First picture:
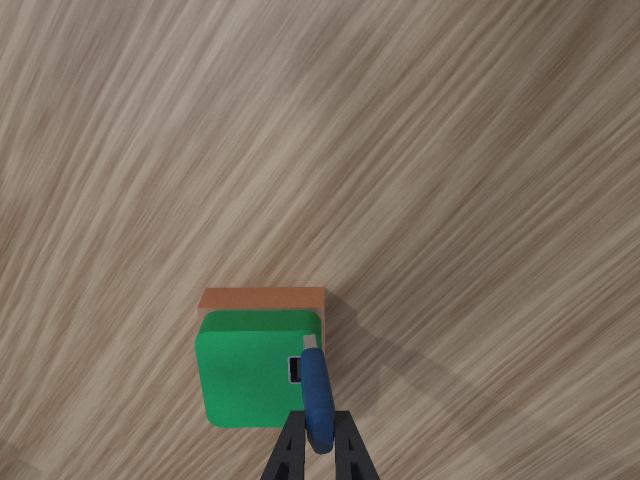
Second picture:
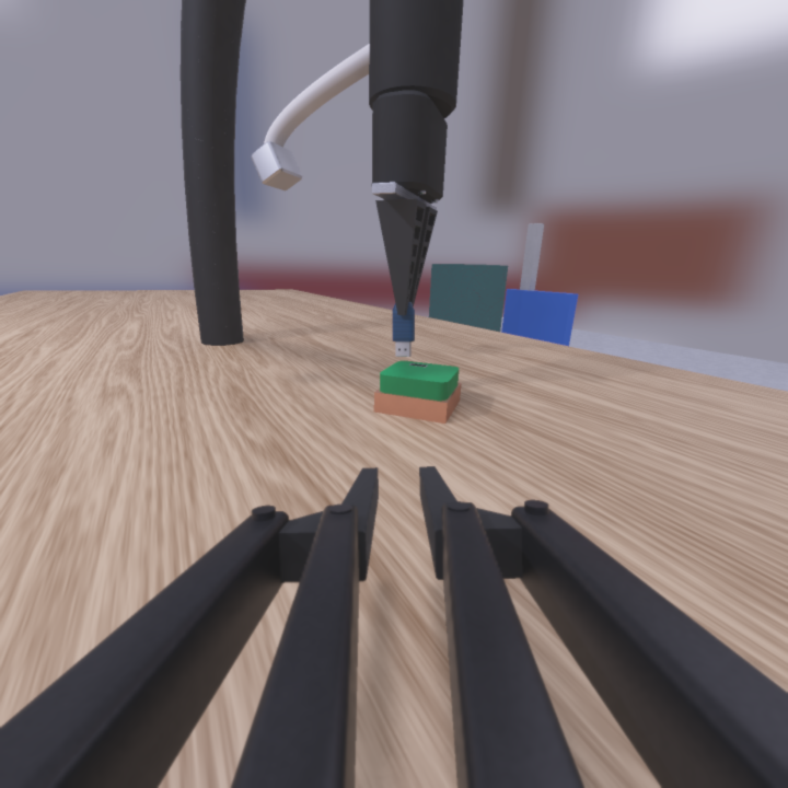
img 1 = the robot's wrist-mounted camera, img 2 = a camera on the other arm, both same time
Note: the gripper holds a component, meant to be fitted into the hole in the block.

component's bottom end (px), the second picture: (403, 356)
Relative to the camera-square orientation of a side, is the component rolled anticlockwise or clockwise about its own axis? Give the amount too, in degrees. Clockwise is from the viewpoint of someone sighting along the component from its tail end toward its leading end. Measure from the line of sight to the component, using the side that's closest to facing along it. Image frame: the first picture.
7 degrees clockwise
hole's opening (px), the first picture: (296, 370)
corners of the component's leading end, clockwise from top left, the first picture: (302, 334), (315, 334), (315, 361), (303, 362)
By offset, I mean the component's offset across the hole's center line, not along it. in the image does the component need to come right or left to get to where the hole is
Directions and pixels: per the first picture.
left
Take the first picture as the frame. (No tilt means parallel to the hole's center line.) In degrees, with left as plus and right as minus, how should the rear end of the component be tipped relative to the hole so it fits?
+6°
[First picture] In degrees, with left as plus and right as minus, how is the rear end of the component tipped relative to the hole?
-6°
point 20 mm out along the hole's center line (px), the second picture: (419, 340)
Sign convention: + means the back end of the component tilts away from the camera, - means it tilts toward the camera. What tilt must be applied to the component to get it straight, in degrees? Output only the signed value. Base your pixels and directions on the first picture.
+5
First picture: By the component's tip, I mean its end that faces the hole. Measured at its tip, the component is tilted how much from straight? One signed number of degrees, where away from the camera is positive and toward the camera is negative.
+5°
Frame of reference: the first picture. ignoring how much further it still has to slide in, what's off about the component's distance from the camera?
it's too close
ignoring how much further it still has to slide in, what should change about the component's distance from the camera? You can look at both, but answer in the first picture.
make it farther
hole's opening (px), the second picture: (418, 365)
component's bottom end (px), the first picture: (309, 348)
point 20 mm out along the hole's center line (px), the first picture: (293, 409)
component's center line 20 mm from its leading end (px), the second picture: (403, 331)
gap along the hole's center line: 4.4 mm
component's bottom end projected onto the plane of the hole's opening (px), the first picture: (309, 340)
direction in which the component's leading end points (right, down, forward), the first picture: [-0.11, -0.36, 0.93]
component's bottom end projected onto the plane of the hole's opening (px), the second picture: (403, 361)
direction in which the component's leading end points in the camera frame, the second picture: [0.01, 0.98, 0.19]
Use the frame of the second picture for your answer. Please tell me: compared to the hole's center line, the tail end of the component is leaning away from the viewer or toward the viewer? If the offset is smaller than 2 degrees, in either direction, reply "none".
away
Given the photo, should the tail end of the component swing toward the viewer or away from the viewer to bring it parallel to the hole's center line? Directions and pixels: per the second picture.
toward
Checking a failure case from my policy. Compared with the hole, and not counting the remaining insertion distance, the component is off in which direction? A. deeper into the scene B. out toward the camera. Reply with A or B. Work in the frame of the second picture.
A
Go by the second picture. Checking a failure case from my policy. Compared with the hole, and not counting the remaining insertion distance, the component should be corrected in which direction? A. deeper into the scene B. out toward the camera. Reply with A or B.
B
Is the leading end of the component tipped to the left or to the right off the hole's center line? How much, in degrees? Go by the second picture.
2 degrees right
